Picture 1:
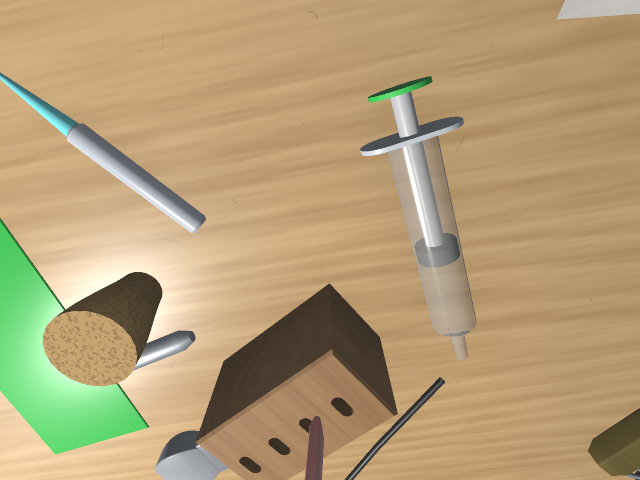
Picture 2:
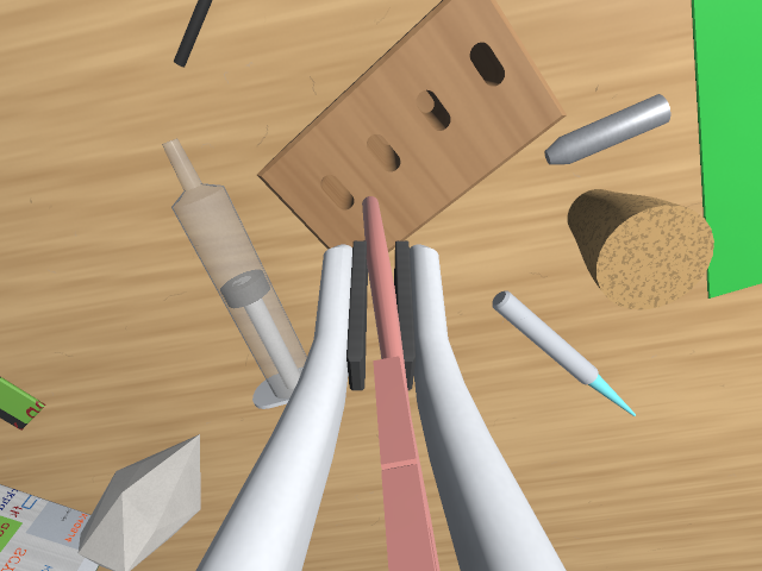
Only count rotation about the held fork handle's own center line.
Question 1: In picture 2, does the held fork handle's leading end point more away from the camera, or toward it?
away
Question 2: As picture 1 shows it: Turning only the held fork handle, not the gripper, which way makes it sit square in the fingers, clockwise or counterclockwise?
clockwise
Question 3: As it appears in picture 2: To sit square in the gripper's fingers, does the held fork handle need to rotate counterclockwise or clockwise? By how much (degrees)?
clockwise, 10°
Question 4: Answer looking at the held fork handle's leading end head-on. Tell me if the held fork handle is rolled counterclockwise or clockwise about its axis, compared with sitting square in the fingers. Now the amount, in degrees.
clockwise, 10°
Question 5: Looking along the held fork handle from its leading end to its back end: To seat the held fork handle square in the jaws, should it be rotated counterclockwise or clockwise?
counterclockwise
